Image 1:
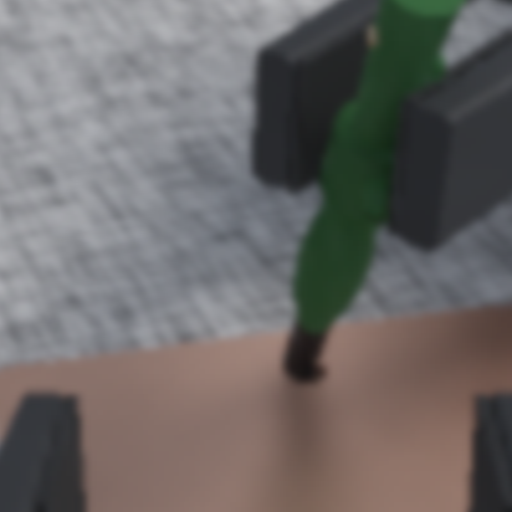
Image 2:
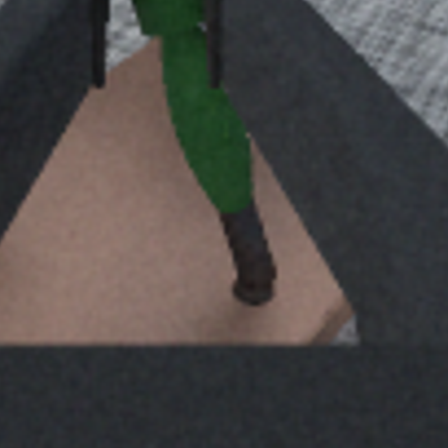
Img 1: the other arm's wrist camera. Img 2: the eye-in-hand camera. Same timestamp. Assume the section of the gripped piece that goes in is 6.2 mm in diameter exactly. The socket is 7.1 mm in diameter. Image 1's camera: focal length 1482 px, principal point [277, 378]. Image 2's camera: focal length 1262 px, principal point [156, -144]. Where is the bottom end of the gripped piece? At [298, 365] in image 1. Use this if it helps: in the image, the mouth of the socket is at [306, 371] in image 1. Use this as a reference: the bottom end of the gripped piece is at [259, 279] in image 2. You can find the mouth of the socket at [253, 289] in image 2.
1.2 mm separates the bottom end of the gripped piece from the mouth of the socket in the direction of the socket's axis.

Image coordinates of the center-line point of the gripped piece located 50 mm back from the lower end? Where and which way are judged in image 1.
[363, 170]
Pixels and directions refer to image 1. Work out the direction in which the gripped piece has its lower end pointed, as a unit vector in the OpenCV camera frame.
[-0.17, 0.52, 0.84]
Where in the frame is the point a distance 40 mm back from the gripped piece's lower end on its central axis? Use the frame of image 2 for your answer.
[188, 56]
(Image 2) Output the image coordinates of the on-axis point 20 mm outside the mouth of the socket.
[257, 190]
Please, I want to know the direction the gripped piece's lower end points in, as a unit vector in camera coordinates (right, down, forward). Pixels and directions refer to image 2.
[0.29, 0.93, 0.24]
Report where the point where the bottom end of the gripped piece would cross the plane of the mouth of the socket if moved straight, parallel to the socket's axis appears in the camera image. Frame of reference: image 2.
[259, 284]
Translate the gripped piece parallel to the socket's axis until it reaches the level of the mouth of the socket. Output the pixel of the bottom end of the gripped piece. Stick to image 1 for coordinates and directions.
[298, 371]
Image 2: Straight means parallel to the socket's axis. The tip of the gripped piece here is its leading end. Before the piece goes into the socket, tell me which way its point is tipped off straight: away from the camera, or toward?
Toward
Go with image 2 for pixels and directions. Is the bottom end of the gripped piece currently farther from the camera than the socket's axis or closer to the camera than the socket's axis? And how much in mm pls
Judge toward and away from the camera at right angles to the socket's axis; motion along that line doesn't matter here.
farther, 1.0 mm
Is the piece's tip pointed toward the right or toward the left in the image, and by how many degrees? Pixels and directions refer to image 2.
Toward the right, 18°
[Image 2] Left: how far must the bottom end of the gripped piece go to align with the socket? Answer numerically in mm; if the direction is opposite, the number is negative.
0.9
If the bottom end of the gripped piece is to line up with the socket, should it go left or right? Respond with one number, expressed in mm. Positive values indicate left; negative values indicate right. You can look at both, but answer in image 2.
0.9
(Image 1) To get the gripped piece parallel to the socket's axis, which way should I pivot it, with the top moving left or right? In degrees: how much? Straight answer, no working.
left, 8 degrees
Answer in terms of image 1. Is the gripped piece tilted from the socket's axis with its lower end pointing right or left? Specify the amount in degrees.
left, 8 degrees
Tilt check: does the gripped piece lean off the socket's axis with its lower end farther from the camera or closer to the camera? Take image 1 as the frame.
farther
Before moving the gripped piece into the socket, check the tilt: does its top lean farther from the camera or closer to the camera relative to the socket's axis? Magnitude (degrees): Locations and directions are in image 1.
closer, 19 degrees
